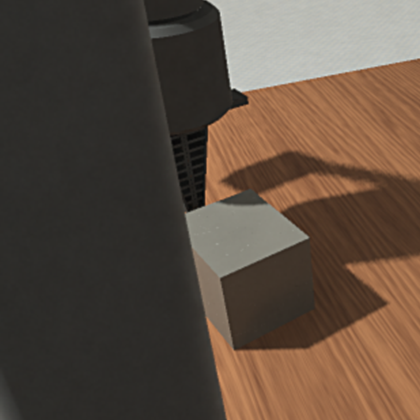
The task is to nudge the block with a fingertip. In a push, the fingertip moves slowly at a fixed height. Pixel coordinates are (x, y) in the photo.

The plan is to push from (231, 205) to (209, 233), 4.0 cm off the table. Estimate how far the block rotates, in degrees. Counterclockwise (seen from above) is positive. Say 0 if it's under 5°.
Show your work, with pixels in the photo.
In the photo, it goes mostly down.
The center of mass is at (242, 265). Projected to the push's height, it's at (240, 251).
The push's line passes left of the center of mass.
Pushing down, left of the center of mass, turns it counterclockwise.
Answer: 11
